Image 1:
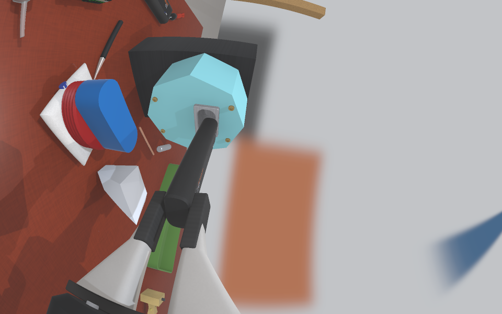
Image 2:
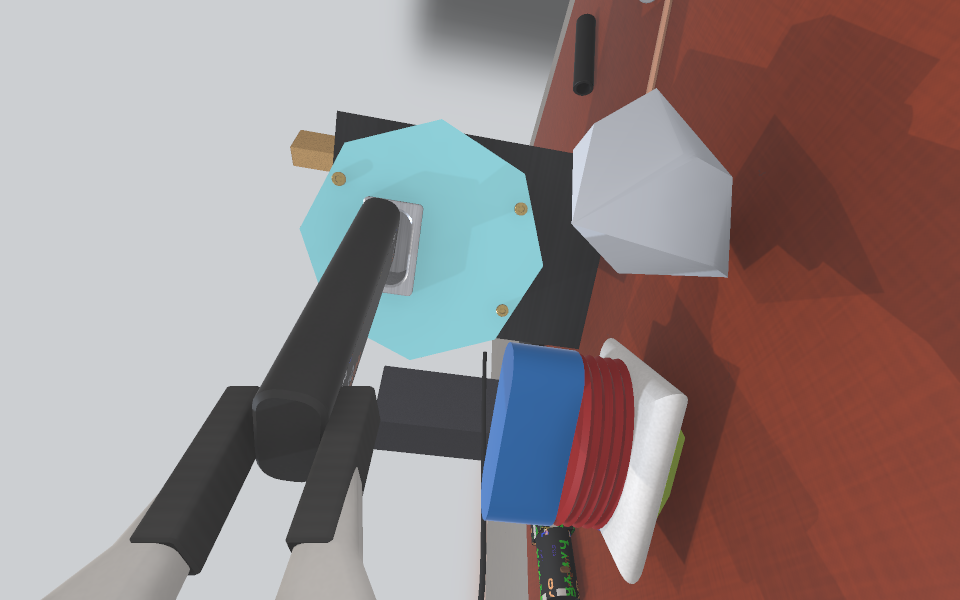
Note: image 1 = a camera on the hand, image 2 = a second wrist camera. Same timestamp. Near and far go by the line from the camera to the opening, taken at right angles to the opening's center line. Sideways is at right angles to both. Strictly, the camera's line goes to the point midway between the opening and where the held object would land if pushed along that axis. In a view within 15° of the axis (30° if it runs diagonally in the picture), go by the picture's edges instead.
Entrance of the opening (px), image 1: (206,122)
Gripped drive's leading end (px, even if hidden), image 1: (209,131)
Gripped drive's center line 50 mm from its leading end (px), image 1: (195,163)
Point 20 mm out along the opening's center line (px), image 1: (200,139)
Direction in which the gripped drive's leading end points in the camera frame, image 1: [0.00, -0.57, 0.83]
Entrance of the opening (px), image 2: (388,248)
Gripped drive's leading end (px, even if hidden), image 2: (378,232)
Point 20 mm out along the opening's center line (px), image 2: (380,256)
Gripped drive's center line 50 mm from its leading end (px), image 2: (345,311)
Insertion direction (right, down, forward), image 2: [-0.06, -0.26, 0.96]
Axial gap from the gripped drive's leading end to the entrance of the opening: 4.5 mm
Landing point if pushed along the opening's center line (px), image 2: (380,231)
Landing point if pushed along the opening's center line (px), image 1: (210,127)

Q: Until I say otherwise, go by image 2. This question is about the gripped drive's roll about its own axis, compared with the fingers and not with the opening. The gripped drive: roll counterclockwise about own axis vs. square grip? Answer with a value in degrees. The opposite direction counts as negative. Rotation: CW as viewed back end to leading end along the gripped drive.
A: -14

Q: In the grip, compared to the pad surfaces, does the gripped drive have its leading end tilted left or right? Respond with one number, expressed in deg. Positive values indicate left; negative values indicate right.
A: 0

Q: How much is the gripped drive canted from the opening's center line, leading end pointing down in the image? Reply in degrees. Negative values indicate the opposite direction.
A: -19

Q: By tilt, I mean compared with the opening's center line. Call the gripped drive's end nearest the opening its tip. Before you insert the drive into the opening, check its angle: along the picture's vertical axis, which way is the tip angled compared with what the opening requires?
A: Up

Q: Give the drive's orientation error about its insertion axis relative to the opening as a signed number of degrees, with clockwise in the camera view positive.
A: 4°

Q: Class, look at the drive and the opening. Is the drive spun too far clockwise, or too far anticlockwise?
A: clockwise

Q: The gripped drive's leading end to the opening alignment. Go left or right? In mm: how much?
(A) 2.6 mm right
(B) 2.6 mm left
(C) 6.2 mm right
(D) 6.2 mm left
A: A

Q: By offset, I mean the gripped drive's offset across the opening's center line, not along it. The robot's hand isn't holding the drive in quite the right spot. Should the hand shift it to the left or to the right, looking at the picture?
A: It should shift it to the right.

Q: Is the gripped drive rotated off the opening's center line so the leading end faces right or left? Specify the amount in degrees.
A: Right, 3°

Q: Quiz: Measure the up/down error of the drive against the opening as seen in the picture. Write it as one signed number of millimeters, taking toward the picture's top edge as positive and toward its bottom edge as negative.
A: +6.6 mm

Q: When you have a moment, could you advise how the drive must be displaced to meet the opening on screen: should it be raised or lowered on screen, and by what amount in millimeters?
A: Lowered, 6.6 mm

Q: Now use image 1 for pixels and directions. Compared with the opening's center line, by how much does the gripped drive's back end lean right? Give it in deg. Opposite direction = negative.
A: -4

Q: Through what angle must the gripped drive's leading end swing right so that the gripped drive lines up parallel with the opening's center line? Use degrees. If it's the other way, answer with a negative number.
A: -4
